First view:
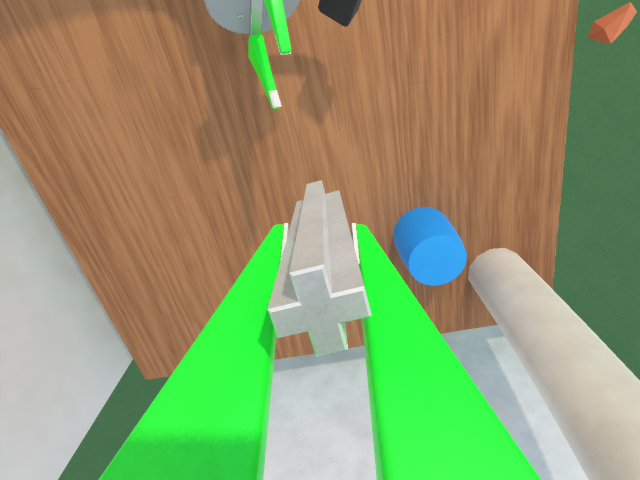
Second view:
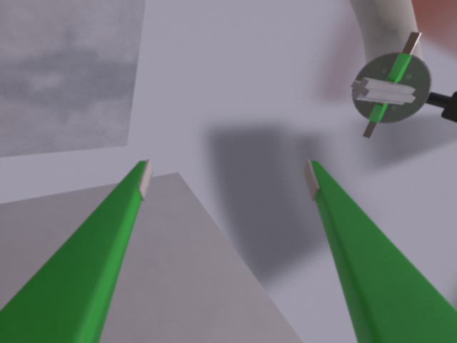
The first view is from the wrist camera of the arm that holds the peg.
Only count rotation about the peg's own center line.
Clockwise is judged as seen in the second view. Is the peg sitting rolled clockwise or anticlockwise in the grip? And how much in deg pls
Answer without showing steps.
15.0° clockwise

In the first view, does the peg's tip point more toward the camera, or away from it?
away

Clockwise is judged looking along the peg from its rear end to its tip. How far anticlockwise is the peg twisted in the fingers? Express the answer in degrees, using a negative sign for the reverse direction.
15.0

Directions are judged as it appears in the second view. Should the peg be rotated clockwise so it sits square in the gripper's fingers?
no

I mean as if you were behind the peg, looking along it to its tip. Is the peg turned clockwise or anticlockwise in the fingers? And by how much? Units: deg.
15.0° anticlockwise
